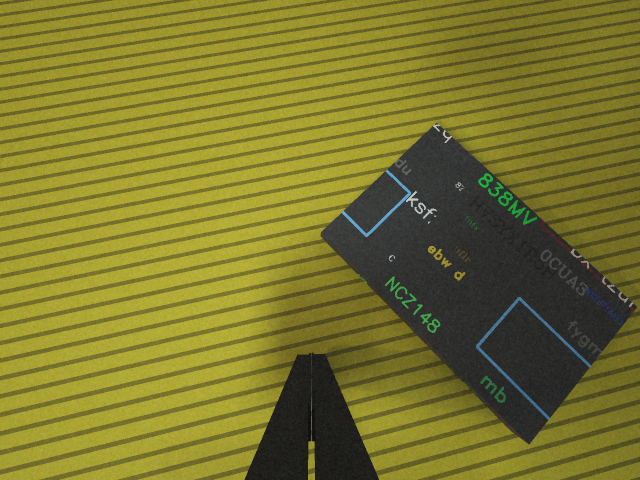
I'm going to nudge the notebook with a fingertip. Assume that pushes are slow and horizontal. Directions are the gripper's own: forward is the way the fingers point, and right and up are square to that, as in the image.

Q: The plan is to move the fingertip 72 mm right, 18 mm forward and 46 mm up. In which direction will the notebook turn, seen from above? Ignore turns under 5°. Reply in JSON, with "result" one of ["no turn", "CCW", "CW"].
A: {"result": "CW"}

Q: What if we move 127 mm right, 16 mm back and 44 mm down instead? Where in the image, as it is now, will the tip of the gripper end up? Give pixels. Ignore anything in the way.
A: [575, 466]

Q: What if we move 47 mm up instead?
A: [311, 276]

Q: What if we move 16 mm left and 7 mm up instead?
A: [278, 354]

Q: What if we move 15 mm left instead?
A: [280, 367]
